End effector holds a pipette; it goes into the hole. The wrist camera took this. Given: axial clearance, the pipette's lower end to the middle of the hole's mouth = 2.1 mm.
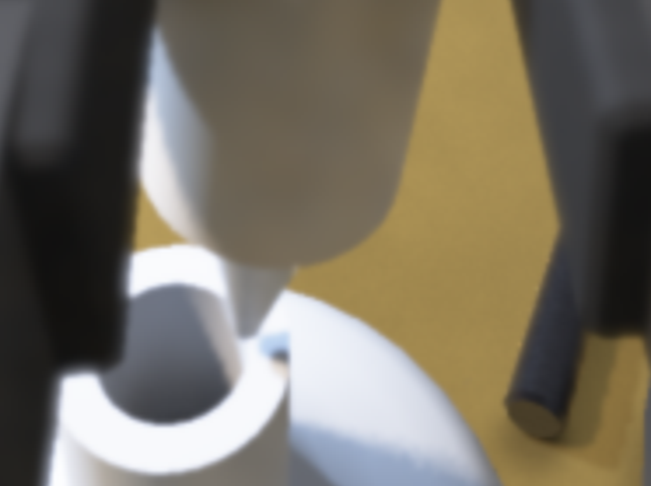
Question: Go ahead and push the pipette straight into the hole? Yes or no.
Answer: No. Swing the pipette's top 5 deg left, pivoting on its tip. Shift the pipette 5.1 mm left. Then push it straight in.

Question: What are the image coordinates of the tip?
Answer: (246, 327)

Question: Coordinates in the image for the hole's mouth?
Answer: (171, 350)

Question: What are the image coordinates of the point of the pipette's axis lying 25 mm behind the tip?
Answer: (284, 71)

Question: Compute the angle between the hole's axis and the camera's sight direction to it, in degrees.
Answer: 33 deg

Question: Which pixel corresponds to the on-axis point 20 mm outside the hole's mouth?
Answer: (160, 153)

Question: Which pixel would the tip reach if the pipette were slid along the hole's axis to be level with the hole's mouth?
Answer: (246, 345)
